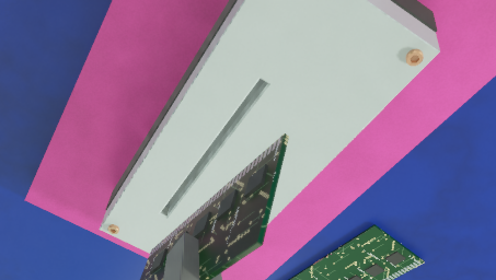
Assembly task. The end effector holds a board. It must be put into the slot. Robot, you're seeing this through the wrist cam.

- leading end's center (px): (209, 201)
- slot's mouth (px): (207, 157)
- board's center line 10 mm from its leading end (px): (201, 224)
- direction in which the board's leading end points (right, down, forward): [0.25, -0.78, 0.57]
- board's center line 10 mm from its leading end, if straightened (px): (204, 223)

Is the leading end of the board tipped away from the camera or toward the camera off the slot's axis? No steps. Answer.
toward
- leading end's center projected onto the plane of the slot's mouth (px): (225, 123)

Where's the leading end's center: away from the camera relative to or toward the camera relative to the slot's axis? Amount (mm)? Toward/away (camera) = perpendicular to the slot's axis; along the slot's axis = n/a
toward, 17.5 mm

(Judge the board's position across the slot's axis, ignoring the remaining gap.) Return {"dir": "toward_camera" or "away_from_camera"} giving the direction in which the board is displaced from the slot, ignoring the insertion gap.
{"dir": "toward_camera"}
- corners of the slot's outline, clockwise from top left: (259, 79), (267, 84), (166, 217), (160, 213)

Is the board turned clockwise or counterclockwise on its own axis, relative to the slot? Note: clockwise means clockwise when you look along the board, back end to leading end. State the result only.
clockwise

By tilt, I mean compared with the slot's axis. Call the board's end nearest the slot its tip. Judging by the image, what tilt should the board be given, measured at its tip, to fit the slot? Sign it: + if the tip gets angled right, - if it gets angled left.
-5°

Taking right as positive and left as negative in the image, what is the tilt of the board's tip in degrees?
5°
